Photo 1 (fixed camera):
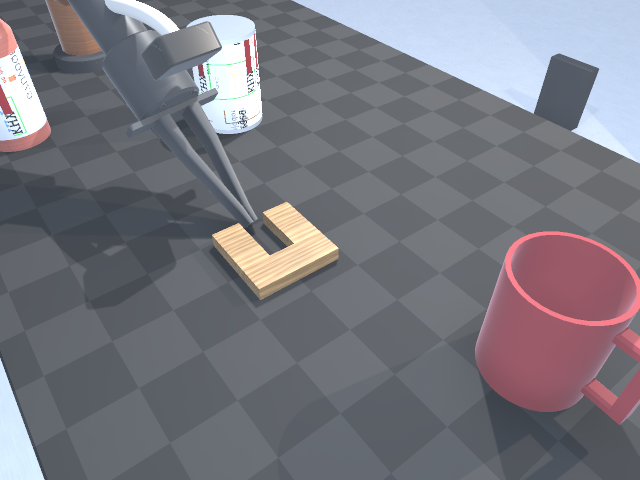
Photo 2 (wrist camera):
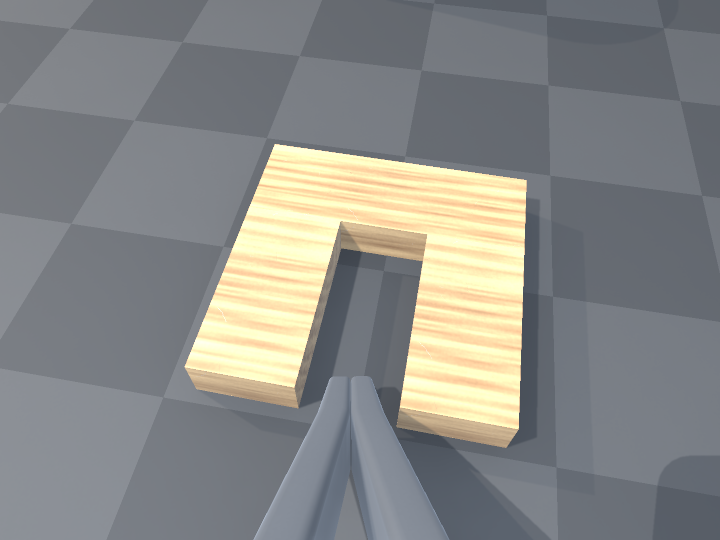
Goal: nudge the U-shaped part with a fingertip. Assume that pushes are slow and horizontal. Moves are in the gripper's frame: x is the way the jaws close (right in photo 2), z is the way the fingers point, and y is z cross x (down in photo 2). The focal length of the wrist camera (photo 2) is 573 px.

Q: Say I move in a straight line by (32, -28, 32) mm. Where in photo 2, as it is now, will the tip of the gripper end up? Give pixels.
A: (459, 266)

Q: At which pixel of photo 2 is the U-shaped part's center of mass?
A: (377, 265)

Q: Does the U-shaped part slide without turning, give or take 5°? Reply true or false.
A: false

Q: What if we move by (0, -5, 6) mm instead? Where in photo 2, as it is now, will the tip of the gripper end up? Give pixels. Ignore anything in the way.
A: (350, 379)
